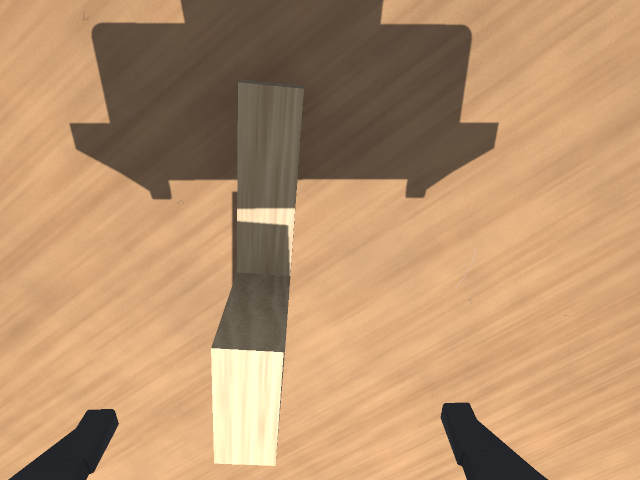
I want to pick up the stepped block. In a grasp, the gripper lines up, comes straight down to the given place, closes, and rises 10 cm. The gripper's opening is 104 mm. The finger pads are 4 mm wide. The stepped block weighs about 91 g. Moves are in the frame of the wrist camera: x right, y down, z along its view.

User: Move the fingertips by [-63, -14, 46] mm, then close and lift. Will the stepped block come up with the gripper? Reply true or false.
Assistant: false

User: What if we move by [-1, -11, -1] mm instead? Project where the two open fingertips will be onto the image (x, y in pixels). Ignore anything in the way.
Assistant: [112, 383] and [438, 377]

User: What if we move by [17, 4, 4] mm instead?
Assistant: [176, 423] and [488, 417]

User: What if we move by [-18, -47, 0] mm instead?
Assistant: [61, 268] and [385, 265]

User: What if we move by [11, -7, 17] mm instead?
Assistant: [172, 376] and [455, 372]

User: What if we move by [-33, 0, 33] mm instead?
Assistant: [79, 379] and [336, 375]

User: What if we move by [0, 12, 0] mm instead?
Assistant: [117, 454] and [441, 448]
